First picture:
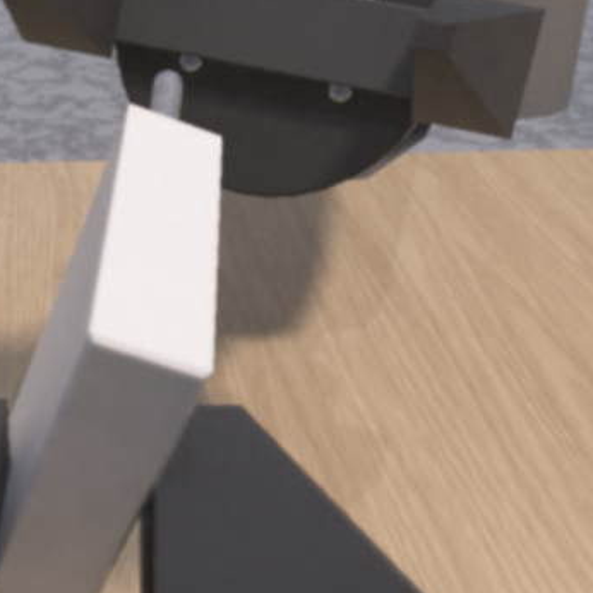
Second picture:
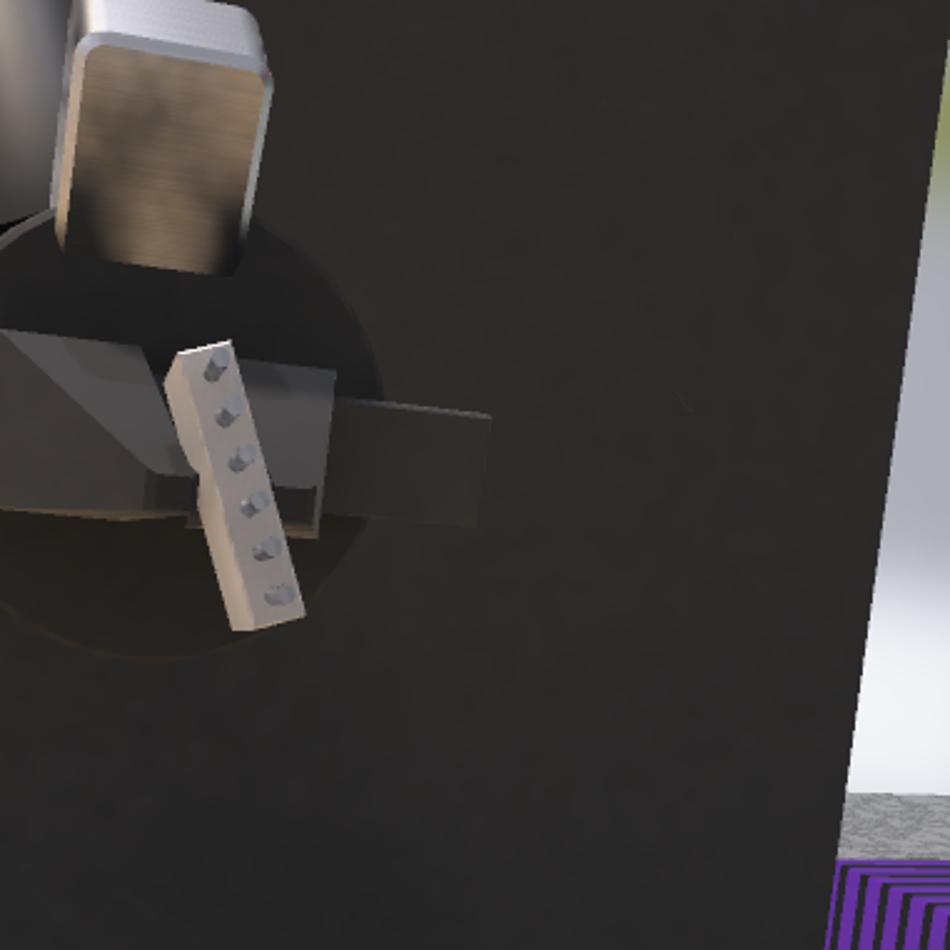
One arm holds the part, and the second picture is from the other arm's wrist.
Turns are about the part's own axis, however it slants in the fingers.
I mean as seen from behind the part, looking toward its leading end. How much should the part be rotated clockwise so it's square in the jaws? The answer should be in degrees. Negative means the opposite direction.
-19.6

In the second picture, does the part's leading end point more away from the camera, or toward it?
toward

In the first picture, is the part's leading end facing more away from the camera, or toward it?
away
